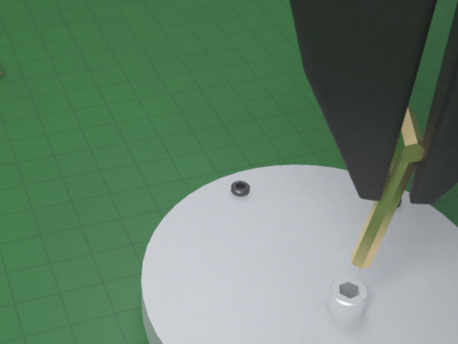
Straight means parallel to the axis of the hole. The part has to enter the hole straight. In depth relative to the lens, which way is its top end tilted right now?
Away from the lens
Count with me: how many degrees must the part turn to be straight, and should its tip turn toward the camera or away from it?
5 degrees, away from the camera.
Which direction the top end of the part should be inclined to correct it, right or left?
It should be inclined to the left.
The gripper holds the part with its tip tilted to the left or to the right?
The tip is tilted to the left.
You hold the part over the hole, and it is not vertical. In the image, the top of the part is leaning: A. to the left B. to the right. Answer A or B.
B
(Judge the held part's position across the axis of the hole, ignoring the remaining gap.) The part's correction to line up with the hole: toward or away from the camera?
Away
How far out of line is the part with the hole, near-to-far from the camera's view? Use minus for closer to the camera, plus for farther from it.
-1 mm
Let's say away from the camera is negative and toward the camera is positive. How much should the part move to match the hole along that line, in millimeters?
-1 mm
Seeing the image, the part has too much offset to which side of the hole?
The right
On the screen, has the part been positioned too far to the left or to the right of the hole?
It has been positioned too far to the right.
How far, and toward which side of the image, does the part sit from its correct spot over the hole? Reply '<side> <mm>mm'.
right 1mm
